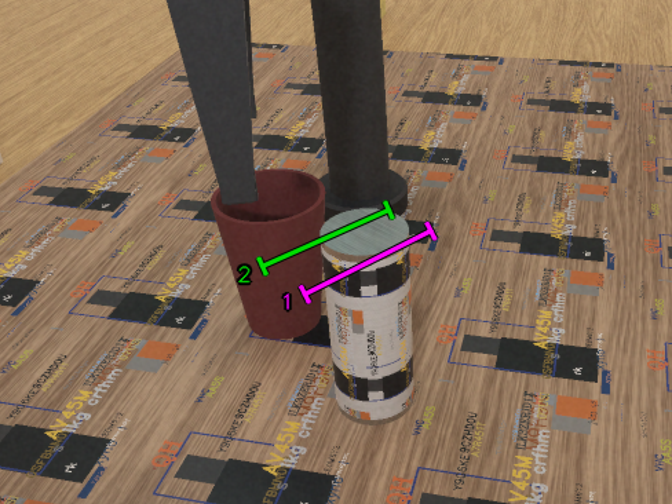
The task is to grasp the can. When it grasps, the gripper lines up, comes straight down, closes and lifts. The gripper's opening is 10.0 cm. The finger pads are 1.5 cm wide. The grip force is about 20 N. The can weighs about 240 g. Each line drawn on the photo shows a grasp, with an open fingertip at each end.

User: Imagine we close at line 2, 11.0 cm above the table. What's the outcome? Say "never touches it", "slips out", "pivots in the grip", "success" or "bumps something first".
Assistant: never touches it
